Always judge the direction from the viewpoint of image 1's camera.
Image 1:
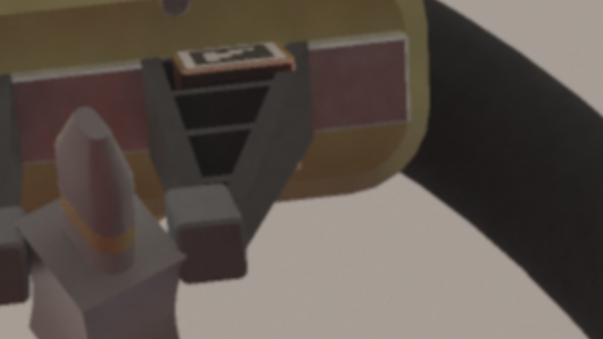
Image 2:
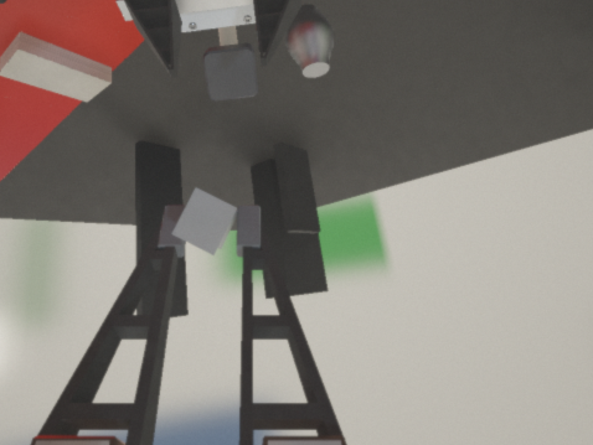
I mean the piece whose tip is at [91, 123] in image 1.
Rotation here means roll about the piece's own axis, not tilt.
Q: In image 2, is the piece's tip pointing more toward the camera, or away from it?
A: Away
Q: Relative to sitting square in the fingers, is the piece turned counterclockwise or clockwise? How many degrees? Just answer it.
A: 26° counterclockwise
